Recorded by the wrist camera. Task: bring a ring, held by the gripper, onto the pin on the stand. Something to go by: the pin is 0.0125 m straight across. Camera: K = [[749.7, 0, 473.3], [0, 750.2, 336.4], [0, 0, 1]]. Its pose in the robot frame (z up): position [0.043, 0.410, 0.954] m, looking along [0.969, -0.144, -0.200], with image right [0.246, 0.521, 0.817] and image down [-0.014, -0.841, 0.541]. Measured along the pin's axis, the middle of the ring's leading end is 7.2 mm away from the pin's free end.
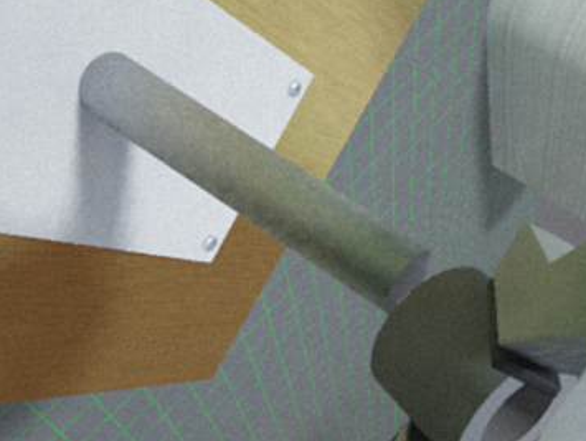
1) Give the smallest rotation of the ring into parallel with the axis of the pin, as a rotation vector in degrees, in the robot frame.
[-6, 19, 0]
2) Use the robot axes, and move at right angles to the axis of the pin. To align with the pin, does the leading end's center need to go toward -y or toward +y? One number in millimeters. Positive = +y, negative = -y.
+4.4
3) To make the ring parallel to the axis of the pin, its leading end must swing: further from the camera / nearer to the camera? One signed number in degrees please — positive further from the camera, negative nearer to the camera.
-18
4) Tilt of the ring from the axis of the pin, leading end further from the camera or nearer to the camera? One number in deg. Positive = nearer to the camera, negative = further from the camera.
-18
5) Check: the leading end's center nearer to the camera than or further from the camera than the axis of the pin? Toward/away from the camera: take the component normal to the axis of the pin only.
further
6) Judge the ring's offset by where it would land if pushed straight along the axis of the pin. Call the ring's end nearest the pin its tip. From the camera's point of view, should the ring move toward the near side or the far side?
Toward the near side.
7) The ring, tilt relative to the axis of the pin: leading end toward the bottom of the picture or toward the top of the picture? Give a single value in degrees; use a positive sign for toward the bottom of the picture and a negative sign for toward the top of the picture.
-9
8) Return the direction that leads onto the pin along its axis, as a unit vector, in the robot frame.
[0.00, 0.00, -1.00]
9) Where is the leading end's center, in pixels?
(432, 328)
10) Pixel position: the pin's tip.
(408, 282)
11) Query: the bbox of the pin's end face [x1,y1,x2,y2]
[385, 249, 431, 314]
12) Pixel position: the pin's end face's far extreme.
(417, 289)
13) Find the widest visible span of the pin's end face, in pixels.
76 px
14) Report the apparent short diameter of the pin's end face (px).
24 px
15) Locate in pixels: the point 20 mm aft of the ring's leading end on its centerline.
(513, 407)
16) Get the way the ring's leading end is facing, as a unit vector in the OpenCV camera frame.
[-0.64, -0.60, 0.48]
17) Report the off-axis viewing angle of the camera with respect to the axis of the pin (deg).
72°
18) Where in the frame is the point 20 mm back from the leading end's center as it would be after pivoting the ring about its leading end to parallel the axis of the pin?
(533, 396)
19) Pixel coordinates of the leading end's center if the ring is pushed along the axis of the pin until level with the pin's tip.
(397, 305)
